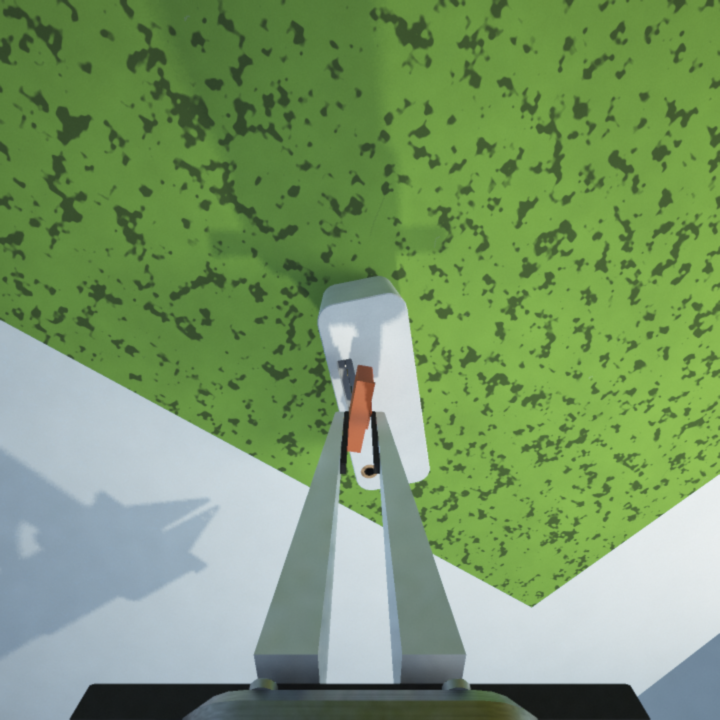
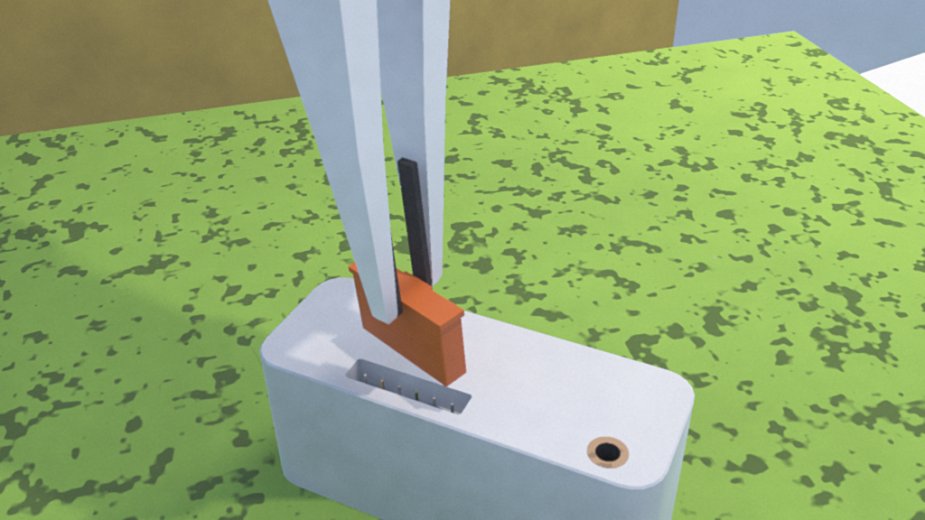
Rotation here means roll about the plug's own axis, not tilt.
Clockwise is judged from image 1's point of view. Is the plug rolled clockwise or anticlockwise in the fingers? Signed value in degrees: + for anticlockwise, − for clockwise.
-10

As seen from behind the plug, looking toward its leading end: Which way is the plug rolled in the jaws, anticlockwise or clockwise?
Clockwise

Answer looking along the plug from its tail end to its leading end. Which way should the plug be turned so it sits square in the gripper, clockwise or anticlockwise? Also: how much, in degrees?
Anticlockwise, 10 degrees

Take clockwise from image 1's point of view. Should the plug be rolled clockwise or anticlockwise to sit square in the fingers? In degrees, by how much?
Anticlockwise, 10 degrees
